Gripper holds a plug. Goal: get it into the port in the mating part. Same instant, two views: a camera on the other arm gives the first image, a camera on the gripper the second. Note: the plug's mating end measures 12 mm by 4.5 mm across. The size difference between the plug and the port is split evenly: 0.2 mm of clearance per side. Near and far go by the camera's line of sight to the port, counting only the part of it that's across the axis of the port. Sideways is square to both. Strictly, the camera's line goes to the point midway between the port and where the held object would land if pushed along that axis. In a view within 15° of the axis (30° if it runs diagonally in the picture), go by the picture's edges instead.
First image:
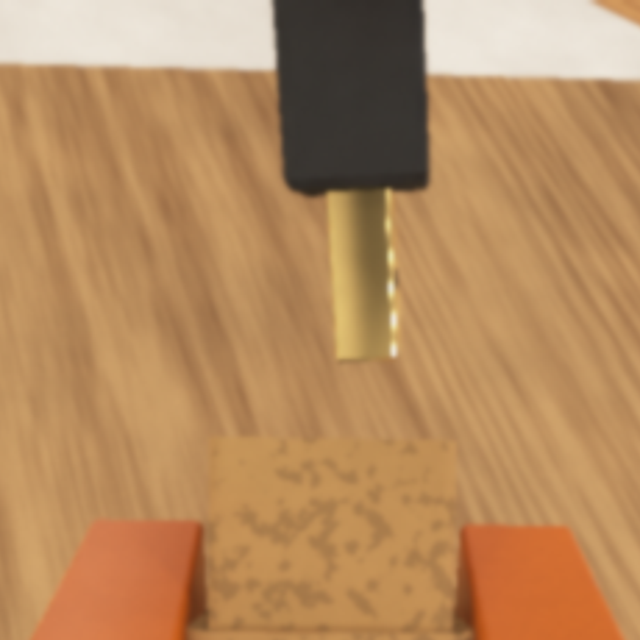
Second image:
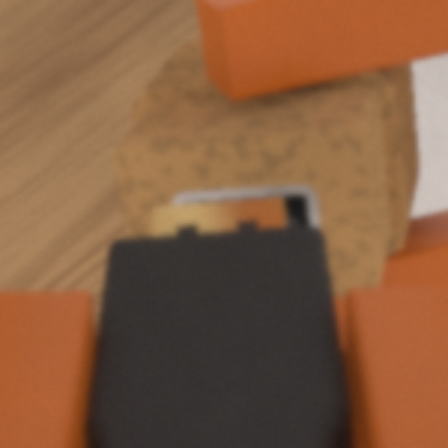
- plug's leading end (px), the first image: (370,354)
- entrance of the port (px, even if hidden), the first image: (333,446)
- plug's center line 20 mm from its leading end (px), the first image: (356,74)
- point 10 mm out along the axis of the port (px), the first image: (334,314)
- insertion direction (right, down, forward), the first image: [-0.01, 1.00, 0.09]
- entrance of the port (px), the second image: (246,221)
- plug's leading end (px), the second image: (219,223)
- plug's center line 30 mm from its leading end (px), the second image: (221,394)
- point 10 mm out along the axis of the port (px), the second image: (226,263)
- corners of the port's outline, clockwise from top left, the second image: (180,201), (307,193), (312,241), (188,249)
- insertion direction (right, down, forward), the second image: [0.19, -0.52, 0.83]
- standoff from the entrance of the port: 7.1 mm
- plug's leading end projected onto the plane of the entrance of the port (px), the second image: (233,195)
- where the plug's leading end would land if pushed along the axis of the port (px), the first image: (368,447)

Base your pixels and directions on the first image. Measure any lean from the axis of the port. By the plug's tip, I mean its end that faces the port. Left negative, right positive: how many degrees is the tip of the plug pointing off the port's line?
4°

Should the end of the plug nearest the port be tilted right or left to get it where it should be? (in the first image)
left

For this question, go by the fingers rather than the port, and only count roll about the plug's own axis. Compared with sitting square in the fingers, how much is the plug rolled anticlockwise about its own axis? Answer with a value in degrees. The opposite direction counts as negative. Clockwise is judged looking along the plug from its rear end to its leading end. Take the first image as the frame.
4

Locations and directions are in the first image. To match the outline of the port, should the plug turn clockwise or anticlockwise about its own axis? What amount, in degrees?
anticlockwise, 4°

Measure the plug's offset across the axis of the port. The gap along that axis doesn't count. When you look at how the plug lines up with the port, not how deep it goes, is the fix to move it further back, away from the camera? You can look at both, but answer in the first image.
No

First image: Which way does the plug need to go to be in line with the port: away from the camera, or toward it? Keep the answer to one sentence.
It needs to go toward the camera.

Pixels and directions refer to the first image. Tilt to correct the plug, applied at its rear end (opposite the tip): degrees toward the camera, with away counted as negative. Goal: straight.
-11°

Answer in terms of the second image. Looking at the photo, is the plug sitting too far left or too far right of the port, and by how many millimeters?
Too far left, 2.2 mm

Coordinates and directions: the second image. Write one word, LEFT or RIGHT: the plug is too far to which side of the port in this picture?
LEFT
